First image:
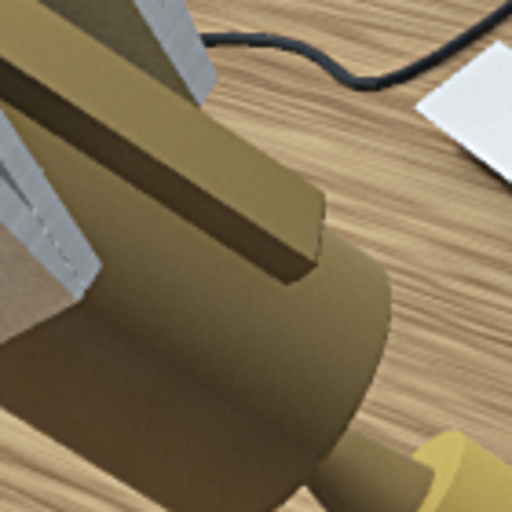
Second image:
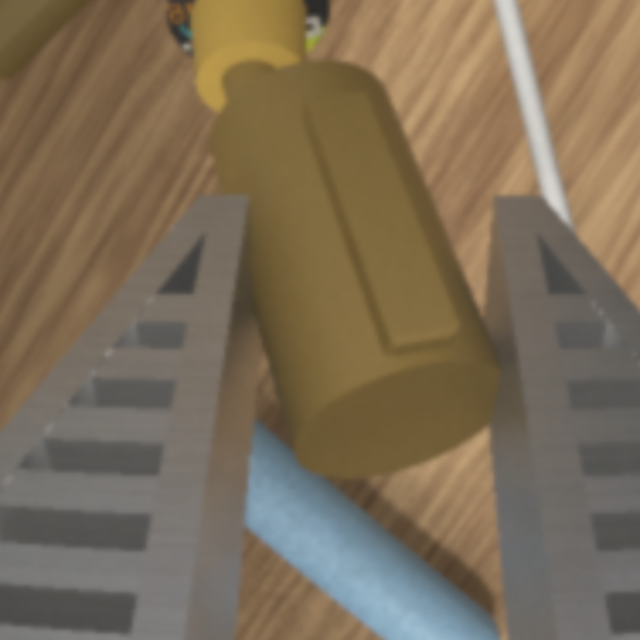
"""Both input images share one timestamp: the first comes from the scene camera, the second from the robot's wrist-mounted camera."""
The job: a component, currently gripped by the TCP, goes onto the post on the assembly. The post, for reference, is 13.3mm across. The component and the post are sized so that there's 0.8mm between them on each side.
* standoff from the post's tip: 0.4 cm
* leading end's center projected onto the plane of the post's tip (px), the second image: (298, 93)
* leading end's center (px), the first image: (291, 396)

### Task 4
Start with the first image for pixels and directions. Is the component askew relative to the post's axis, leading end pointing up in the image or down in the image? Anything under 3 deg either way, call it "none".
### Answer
up
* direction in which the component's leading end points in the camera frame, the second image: [-0.29, -0.72, 0.63]
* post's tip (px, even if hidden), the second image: (253, 127)
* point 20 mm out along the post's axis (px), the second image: (262, 289)
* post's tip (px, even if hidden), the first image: (312, 445)
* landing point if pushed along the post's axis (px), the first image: (350, 443)

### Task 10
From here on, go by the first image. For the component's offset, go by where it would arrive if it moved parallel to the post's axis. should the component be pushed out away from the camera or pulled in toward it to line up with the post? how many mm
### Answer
pushed out away from the camera, 7 mm

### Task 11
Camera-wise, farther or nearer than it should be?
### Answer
Nearer
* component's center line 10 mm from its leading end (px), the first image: (153, 308)
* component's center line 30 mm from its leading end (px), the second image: (391, 387)
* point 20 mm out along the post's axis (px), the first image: (49, 239)

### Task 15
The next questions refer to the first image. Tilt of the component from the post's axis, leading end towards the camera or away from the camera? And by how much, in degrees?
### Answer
away, 9.3 deg

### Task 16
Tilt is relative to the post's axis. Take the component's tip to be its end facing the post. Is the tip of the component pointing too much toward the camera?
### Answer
No
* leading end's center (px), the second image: (301, 127)
